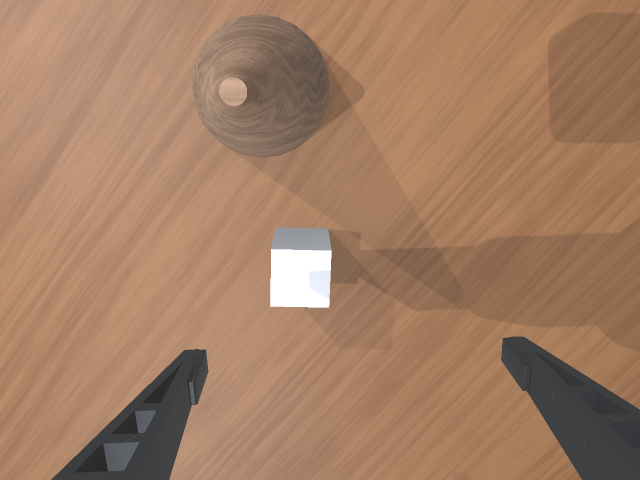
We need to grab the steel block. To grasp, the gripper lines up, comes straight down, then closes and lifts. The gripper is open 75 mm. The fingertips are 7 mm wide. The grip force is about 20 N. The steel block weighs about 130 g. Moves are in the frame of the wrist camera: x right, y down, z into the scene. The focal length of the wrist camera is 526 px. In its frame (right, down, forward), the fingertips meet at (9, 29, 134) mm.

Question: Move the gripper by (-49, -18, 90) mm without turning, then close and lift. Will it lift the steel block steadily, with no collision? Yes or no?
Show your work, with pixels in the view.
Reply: Open fingertips: (136, 270) and (313, 263)
Their height above the table: 10 mm
Way in: a finger hits the steel block at (316, 274).
Answer: No
